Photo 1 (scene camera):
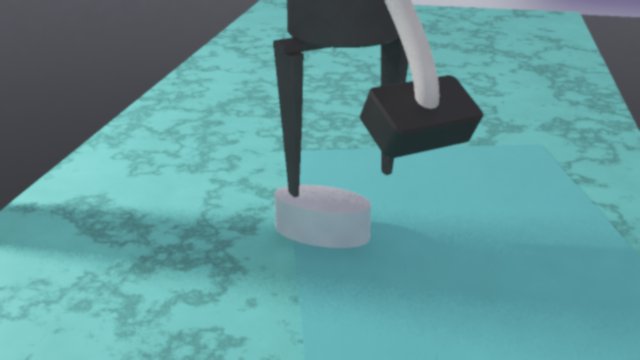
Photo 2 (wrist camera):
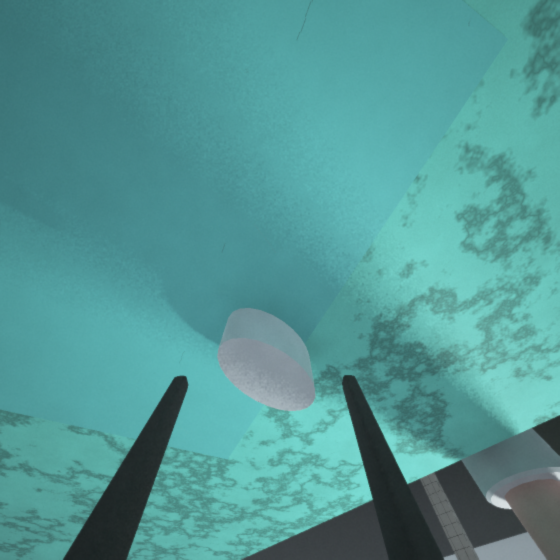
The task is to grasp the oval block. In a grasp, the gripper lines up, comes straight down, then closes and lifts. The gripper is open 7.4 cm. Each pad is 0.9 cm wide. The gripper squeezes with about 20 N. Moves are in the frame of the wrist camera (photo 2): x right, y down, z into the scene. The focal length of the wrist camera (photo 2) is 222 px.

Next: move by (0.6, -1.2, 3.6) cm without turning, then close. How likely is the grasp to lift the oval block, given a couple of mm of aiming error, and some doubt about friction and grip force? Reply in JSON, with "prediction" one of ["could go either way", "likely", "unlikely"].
{"prediction": "could go either way"}
